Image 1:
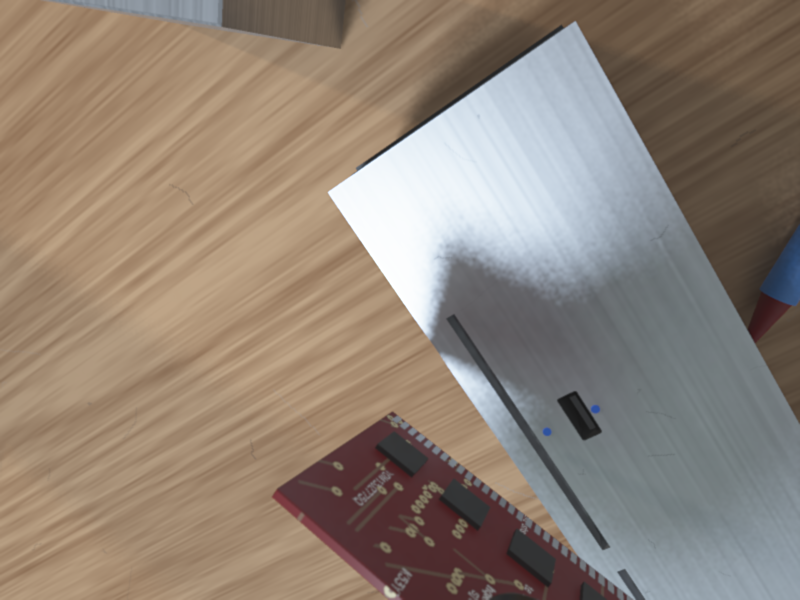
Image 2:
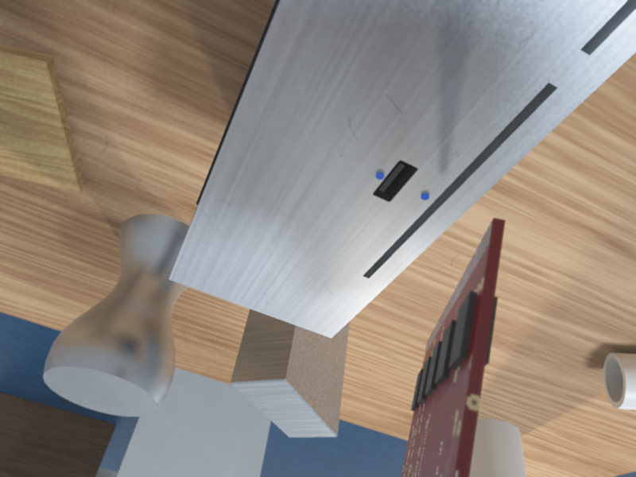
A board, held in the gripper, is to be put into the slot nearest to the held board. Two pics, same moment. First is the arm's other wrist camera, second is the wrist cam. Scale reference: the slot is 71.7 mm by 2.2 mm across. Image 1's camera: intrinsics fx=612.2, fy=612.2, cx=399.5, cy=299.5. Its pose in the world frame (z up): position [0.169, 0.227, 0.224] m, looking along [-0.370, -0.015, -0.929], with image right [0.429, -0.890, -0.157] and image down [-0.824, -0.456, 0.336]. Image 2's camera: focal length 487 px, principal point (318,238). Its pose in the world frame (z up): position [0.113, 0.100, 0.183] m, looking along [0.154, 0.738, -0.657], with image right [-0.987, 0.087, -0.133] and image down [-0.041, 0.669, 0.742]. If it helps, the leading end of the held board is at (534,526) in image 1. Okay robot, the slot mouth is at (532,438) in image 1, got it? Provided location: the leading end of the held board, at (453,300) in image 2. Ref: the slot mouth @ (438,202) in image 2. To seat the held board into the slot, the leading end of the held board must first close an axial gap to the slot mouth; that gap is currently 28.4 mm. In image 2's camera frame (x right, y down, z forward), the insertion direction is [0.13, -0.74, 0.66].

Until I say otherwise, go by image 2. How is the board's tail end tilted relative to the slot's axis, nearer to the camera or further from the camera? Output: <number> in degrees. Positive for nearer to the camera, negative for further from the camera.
-15
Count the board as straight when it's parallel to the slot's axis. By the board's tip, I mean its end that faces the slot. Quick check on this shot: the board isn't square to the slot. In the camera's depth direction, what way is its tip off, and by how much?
Toward the camera, 15°
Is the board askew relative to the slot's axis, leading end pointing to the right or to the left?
right
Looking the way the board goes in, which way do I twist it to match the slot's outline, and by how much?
Clockwise, 26°
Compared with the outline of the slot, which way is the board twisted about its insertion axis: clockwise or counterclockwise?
It's twisted counterclockwise.
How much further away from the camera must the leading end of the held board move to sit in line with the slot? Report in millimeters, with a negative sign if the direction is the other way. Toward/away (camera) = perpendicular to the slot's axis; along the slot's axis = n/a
0.0
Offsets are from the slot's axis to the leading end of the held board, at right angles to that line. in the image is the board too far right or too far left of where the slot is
too far right
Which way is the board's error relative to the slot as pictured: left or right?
Right
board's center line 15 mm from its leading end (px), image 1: (524,561)
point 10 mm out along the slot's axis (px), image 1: (534,463)
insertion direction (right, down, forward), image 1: [0.16, -0.34, 0.93]
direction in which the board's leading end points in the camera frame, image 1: [0.32, -0.05, 0.95]
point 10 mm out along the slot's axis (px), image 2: (440,233)
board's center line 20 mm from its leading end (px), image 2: (435,400)
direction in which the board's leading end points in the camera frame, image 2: [0.27, -0.88, 0.39]
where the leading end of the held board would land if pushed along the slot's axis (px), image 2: (447,201)
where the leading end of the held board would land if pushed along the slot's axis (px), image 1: (528,445)
